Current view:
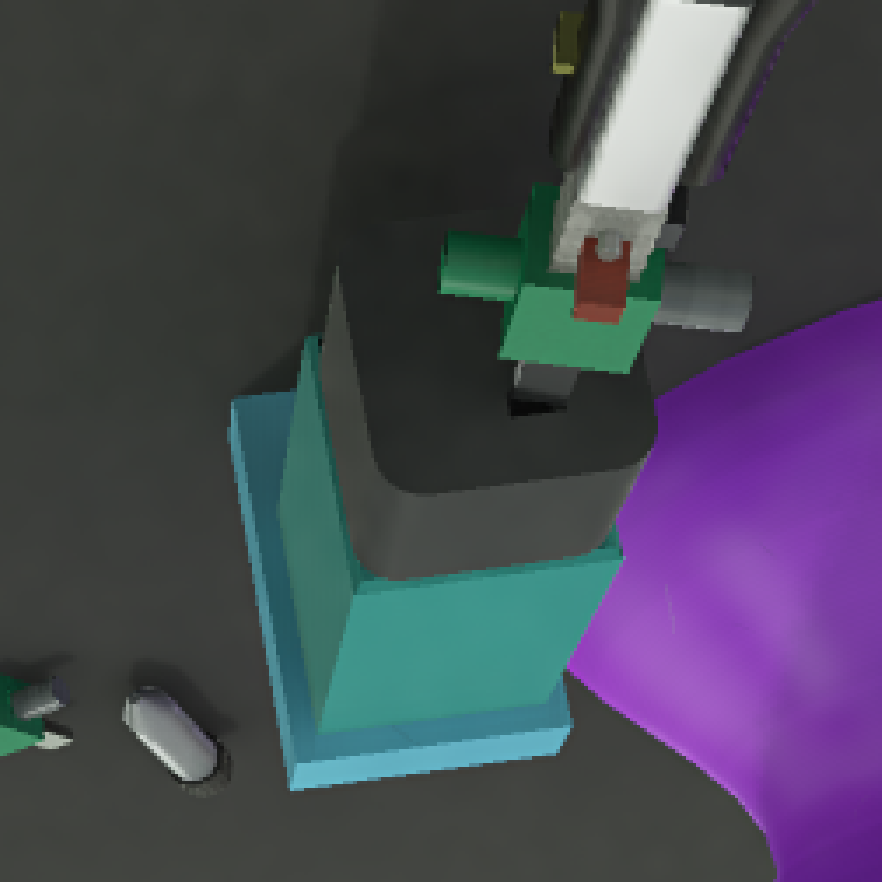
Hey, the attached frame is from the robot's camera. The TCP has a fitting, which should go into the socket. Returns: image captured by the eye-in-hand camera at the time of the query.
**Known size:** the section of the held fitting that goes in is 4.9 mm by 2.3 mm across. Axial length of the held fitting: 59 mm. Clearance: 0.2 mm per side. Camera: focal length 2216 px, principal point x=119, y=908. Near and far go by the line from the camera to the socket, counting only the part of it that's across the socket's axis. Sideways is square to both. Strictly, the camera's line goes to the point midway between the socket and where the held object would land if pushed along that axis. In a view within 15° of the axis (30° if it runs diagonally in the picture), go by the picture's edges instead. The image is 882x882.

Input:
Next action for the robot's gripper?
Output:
Turn the fitting 16 degrees counterclockwise, as seen from its tail end. Then push it straight in.

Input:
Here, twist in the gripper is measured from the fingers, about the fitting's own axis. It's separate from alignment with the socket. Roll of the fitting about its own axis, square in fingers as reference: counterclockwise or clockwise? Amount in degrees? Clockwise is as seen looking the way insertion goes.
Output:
0 degrees

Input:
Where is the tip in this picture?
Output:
x=539, y=391

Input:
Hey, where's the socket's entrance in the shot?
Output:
x=536, y=401

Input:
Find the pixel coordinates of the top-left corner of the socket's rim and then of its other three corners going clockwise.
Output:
x=505, y=391, x=561, y=384, x=567, y=410, x=510, y=418

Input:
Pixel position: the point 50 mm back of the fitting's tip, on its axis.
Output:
x=672, y=49

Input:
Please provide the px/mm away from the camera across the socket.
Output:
9.8

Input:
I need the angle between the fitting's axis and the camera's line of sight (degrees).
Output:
29 degrees

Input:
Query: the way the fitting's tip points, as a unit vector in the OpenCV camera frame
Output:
[0.00, 0.25, 0.97]

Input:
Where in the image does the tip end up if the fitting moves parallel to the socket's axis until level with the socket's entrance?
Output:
x=535, y=401

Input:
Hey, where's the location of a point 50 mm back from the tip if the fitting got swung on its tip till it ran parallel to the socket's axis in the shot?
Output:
x=671, y=48
